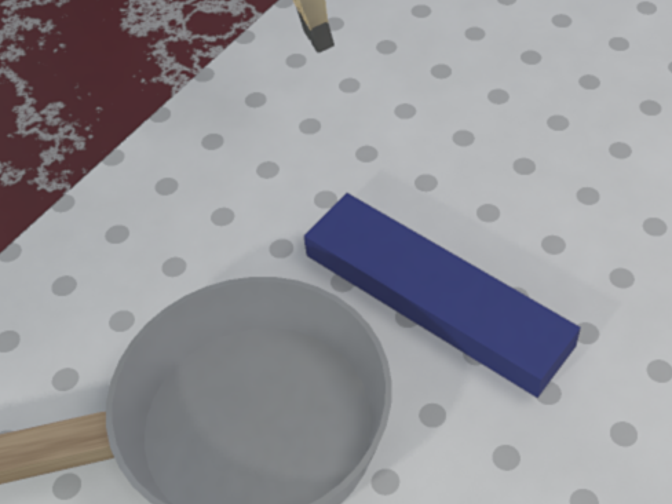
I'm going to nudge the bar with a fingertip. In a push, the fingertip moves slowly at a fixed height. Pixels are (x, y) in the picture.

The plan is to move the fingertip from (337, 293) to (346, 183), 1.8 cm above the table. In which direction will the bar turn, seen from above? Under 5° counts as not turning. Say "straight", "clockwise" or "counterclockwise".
clockwise
